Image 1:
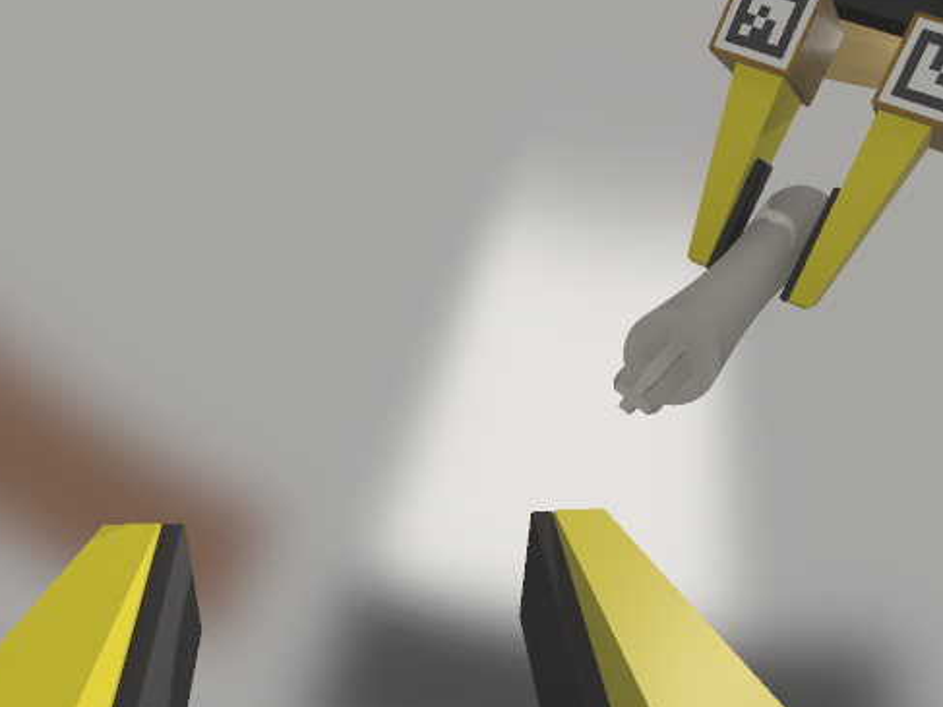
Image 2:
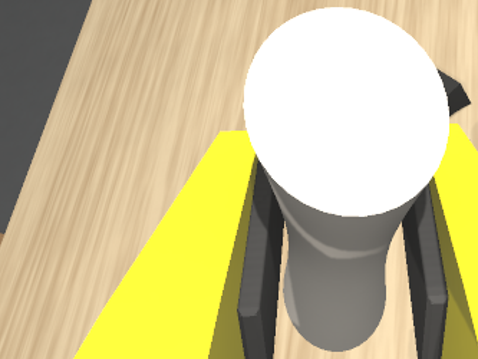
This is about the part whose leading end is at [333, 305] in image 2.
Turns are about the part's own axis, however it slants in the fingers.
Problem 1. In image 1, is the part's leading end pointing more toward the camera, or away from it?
toward
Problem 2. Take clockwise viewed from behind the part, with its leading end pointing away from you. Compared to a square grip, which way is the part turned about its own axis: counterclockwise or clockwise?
counterclockwise
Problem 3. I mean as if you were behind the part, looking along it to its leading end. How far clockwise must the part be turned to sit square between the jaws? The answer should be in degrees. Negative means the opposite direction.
13.9
